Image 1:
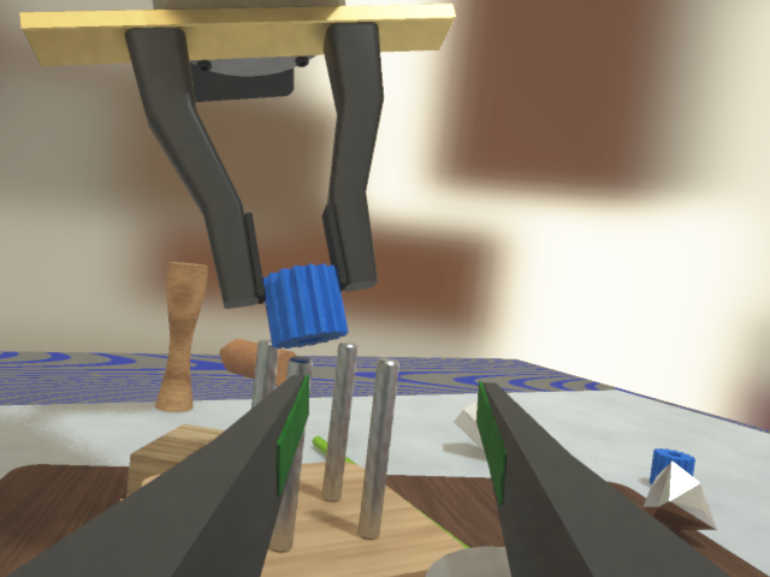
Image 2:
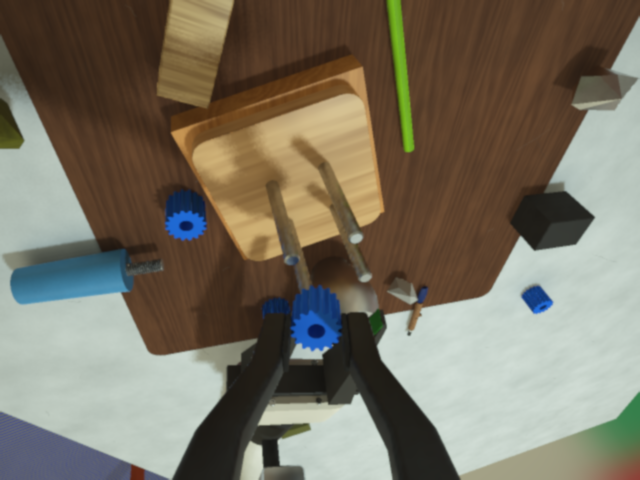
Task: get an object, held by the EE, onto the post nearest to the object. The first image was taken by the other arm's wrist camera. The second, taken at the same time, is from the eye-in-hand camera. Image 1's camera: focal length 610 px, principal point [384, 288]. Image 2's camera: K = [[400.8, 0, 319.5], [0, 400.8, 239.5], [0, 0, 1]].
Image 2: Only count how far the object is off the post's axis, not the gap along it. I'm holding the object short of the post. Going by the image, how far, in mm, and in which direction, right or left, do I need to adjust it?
2 mm, left
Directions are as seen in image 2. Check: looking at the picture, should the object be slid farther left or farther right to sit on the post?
Farther left
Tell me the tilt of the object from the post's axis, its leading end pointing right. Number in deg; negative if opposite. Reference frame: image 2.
10
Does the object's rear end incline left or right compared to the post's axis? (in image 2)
Left
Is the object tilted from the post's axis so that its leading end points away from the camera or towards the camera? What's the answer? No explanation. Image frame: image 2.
Away
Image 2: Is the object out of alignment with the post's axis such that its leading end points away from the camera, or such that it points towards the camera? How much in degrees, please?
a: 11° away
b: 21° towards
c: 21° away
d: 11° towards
c
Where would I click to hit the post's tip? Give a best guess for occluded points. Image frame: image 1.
[300, 358]
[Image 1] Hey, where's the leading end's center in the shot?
[310, 340]
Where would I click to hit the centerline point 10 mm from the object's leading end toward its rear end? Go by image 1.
[304, 306]
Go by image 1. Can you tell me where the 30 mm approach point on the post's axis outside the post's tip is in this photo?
[312, 252]
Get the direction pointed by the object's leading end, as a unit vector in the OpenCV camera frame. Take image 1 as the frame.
[0.20, 0.96, -0.21]
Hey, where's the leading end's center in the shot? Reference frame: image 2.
[316, 305]
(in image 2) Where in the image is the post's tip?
[308, 298]
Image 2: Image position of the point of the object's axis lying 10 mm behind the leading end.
[316, 318]
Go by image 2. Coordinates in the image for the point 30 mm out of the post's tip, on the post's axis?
[324, 353]
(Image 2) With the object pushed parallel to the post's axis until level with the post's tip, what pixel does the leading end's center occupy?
[313, 296]
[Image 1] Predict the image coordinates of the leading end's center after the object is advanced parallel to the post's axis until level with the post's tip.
[308, 358]
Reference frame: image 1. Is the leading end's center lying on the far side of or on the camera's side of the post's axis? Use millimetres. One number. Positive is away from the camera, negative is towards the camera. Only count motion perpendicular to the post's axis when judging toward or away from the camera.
1
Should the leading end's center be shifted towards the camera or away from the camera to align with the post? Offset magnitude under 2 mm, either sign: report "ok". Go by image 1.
ok
